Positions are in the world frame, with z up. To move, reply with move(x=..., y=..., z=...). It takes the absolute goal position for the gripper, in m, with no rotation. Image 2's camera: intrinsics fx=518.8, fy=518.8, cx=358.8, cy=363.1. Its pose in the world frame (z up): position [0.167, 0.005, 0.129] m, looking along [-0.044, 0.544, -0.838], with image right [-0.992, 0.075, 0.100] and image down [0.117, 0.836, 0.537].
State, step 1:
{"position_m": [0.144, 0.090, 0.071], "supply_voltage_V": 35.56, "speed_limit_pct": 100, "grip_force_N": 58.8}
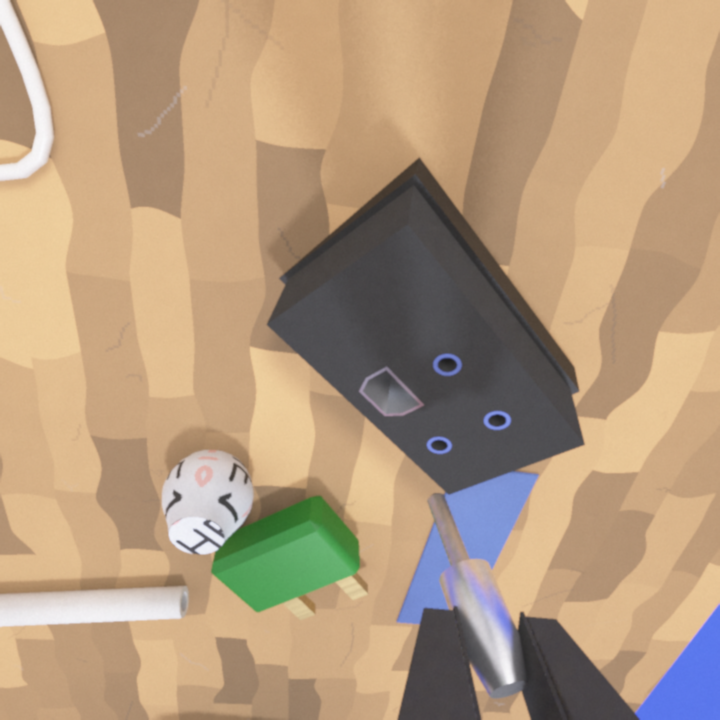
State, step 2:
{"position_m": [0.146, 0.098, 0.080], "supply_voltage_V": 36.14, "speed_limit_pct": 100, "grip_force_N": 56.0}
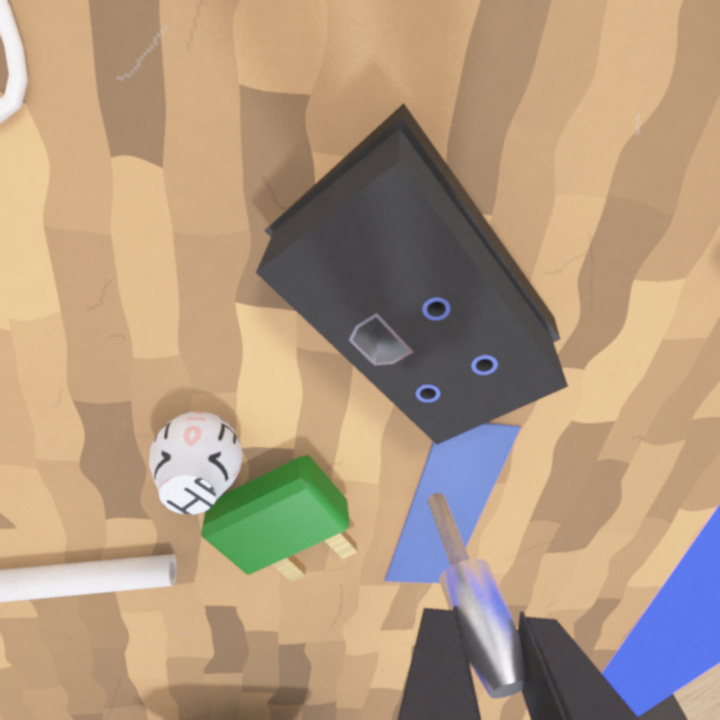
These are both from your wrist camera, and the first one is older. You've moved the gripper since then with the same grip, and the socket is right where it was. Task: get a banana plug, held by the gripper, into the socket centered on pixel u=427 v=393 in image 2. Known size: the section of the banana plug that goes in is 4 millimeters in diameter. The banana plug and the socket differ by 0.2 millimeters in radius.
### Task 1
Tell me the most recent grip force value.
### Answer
56.0 N
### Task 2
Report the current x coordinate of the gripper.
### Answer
0.146
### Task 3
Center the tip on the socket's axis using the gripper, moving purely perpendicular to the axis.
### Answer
move(x=0.147, y=0.096, z=0.080)
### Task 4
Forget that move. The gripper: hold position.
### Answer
move(x=0.146, y=0.098, z=0.080)
